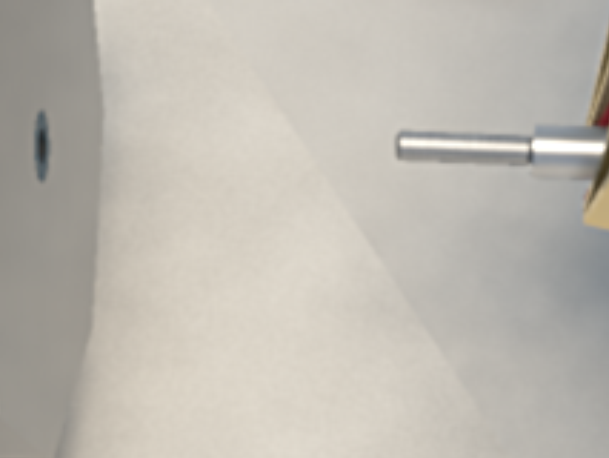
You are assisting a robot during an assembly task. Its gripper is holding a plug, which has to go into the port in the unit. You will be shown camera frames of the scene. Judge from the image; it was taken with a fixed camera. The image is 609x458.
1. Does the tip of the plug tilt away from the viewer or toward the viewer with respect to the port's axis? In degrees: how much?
Away, 1°
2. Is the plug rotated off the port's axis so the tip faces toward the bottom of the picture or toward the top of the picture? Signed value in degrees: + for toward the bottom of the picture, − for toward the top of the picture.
-2
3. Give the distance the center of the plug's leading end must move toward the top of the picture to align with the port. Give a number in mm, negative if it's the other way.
-0.4
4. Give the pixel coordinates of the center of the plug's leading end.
[396, 145]
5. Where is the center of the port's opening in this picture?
[41, 146]
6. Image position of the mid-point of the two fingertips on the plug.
[604, 181]
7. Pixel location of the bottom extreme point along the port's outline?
[42, 164]
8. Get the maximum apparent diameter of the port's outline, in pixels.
35 px
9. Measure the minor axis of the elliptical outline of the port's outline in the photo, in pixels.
7 px
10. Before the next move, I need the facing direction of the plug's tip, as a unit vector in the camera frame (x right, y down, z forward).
[-1.00, -0.04, 0.04]
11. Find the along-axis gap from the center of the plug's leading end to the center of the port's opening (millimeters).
47.2 mm
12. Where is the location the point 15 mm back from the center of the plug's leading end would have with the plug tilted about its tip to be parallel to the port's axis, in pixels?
[509, 146]
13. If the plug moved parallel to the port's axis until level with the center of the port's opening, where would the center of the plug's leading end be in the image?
[41, 143]
